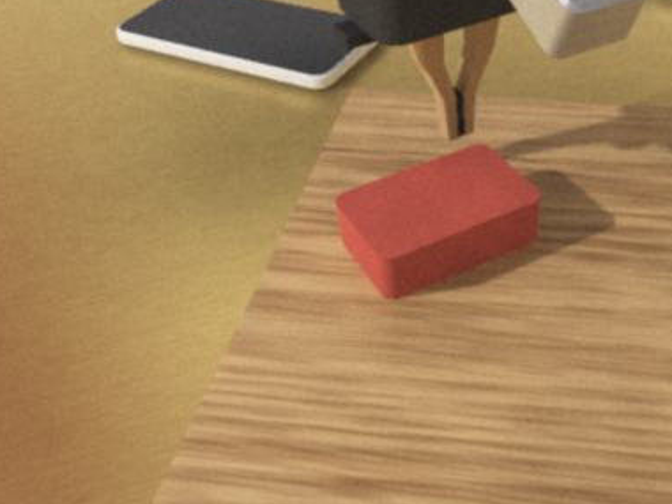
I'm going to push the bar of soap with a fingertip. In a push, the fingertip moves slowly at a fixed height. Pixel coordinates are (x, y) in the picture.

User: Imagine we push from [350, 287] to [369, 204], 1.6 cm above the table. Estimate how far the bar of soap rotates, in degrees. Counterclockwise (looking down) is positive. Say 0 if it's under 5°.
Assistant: -22
